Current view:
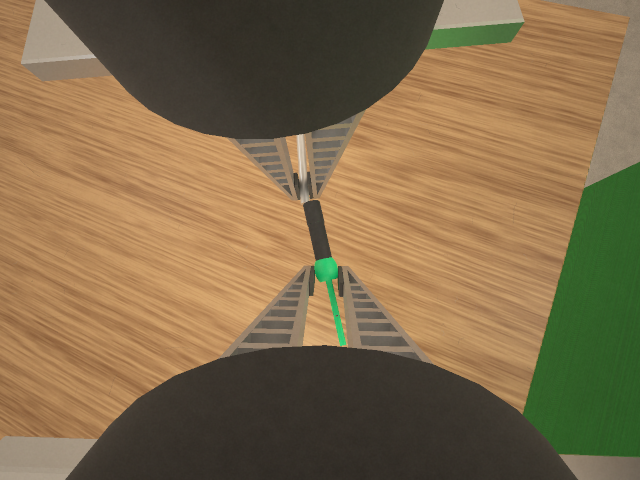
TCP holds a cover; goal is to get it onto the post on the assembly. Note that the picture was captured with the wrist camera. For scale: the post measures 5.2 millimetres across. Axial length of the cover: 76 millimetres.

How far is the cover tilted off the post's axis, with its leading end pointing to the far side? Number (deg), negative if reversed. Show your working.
If it were straight, the cover would be seen about 72° from end-on
It's seen about 72° from end-on
Its tail end leans 72 - 72 = 0°
=> 0
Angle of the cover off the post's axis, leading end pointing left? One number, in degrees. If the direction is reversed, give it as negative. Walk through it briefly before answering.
Leading end at [311, 203]
50 mm back along its center line: [331, 293]
If it were straight, that would be at [317, 295]
The difference has a component of 13.6 px right
At about 1.92 px/mm, that's 13.6 / 1.92 = 7.1 mm
Its tail end leans asin(7.1 / 50) = 8° that way, so its leading end points left
=> 8
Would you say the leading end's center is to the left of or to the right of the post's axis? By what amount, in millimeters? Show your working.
Leading end at [311, 203], post at [305, 203]
Gap along the axis ≈ 2.0 mm
Pushed straight on, it lands at [311, 199]
Its miss has a component of 6.1 px right
Scale that way ≈ 1.77 px/mm
Offset = 6.1 / 1.77 = 3.4 mm
=> Right, 3.4 mm
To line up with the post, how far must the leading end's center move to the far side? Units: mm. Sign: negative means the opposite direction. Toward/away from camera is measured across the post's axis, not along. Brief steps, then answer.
Leading end at [311, 203], post at [305, 203]
Gap along the axis ≈ 2.0 mm
Pushed straight on, it lands at [311, 199]
Its miss has a component of 3.9 px to the near side
Scale that way ≈ 0.56 px/mm
Offset = 3.9 / 0.56 = 7.0 mm
=> 7.0
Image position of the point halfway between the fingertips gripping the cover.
[326, 272]
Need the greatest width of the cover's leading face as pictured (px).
17 px
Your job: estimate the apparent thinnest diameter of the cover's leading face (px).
5 px
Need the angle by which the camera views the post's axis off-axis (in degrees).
72°
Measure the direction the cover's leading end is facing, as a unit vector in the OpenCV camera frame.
[-0.22, -0.96, 0.18]
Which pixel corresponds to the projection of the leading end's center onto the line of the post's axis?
[305, 207]
